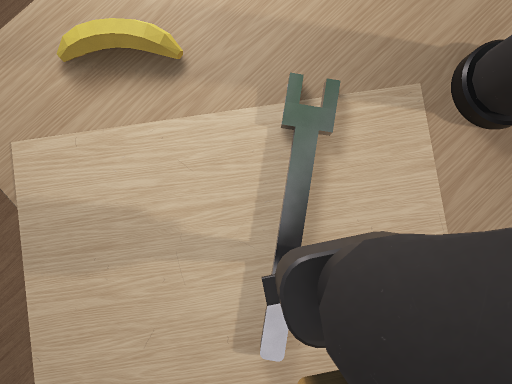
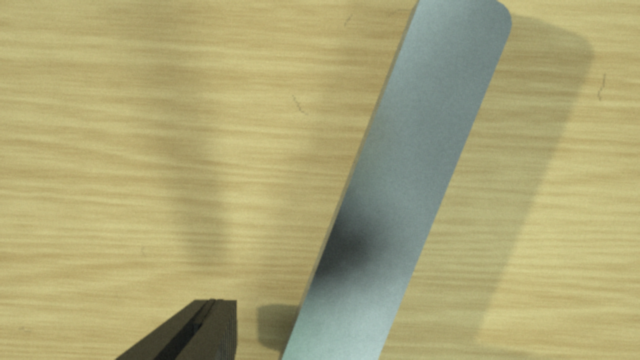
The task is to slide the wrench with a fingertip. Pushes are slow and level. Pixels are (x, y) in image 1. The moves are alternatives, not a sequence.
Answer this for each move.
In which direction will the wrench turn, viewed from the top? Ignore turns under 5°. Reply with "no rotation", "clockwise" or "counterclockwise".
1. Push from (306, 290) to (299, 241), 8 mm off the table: no rotation
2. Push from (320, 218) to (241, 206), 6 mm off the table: clockwise
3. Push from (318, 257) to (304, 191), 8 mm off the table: no rotation
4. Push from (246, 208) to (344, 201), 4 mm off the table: counterclockwise
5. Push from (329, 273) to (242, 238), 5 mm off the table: clockwise
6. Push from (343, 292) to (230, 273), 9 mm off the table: clockwise
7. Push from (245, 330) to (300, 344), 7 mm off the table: counterclockwise
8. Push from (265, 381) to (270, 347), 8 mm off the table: no rotation
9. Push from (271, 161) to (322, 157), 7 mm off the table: clockwise
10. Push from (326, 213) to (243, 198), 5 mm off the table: clockwise
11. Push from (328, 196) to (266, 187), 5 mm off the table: counterclockwise
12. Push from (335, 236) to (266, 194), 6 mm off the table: clockwise
